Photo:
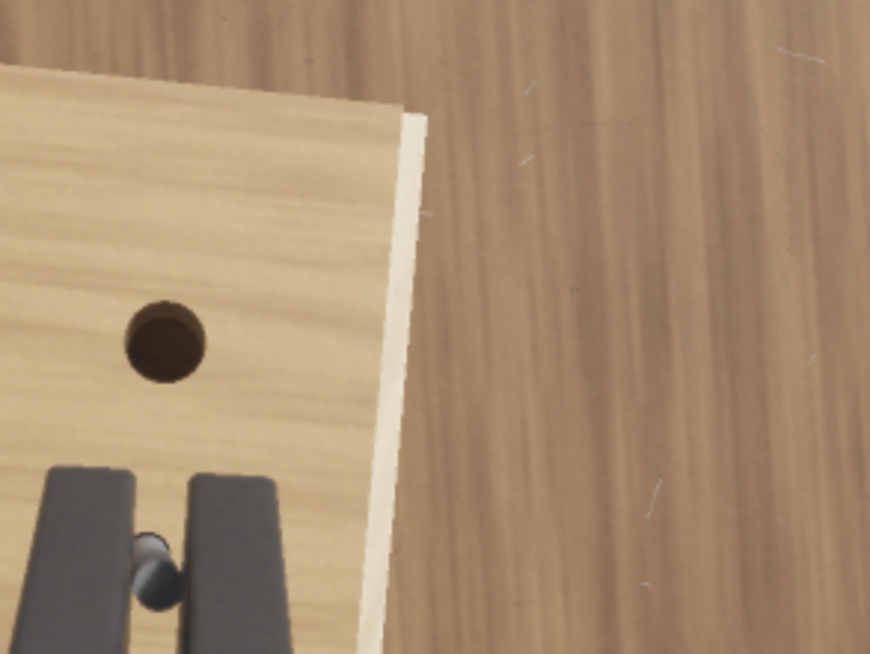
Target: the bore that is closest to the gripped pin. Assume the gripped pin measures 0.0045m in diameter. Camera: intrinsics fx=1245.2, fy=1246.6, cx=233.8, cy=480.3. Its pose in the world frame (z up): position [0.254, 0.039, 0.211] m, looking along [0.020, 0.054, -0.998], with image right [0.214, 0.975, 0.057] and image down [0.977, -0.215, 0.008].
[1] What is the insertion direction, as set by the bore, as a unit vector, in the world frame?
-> [0.00, 0.00, -1.00]
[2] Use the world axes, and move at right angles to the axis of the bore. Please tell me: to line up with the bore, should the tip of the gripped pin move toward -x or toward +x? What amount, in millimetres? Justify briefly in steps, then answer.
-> Move to the right ≈ -0.1 mm, along [0.21, 0.98, 0.00]
Move toward the bottom of the picture ≈ 0.2 mm, along [0.98, -0.21, 0.00]
x: -0.1 × 0.21 + 0.2 × 0.98 = 0.2 mm
=> 0.2 mm +x
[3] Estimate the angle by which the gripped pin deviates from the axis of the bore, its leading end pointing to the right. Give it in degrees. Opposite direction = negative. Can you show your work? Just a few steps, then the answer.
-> Leading end at (147, 555)
30 mm back along its center line: (156, 579)
If it were straight, that would be at (143, 577)
The difference has a component of 12.8 px to the right
At about 10.89 px/mm, that's 12.8 / 10.89 = 1.2 mm
Its back end leans asin(1.2 / 30) = 2° that way, so its leading end points to the left
=> -2
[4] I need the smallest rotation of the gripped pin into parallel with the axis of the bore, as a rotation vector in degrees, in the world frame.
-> [2, -1, 0]
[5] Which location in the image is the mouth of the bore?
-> (146, 555)
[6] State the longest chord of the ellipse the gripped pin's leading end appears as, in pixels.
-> 39
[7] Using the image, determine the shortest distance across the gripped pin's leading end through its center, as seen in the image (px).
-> 38
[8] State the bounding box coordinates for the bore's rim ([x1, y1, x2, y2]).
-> [122, 531, 171, 580]
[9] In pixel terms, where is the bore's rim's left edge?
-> (122, 555)
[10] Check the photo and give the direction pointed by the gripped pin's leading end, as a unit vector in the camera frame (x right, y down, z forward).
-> [-0.10, -0.01, 1.00]
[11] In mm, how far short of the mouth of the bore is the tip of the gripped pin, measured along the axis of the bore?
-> Unclear from nearly end-on: roughly 0 to 8 mm. A look from the side would settle it.
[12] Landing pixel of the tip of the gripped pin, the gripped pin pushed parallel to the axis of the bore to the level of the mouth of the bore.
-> (148, 554)
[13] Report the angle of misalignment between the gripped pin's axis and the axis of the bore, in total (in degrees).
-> 2
